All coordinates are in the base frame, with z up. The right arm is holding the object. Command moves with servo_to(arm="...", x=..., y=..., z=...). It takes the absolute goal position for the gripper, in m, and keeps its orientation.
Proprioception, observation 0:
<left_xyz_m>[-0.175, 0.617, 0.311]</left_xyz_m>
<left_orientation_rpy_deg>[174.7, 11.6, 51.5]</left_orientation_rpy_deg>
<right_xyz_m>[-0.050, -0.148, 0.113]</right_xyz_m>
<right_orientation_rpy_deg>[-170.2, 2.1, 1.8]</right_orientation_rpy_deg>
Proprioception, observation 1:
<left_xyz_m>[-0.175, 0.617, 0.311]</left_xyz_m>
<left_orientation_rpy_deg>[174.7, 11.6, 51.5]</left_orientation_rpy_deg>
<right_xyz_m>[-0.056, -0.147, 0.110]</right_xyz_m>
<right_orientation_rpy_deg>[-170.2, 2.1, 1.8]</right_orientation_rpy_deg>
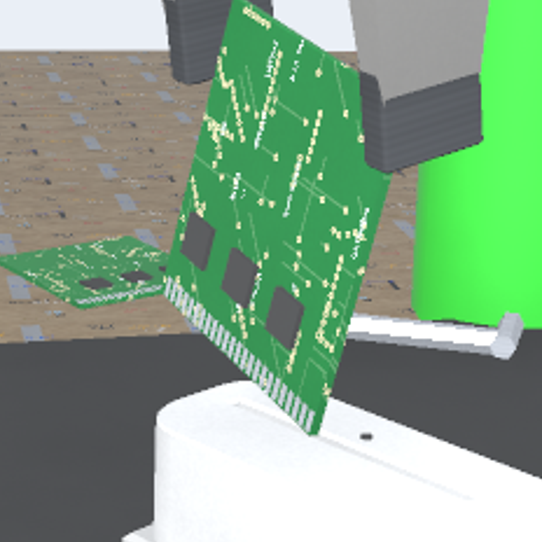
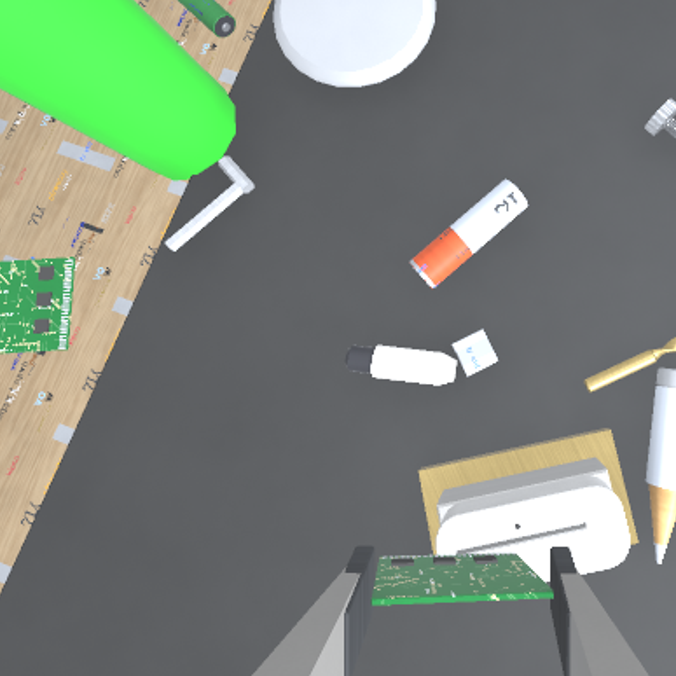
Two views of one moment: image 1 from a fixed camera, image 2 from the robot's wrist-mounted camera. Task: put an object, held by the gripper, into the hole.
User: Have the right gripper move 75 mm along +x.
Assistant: servo_to(arm="right", x=0.019, y=-0.147, z=0.110)
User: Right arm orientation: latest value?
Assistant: [-170.2, 2.1, 1.8]
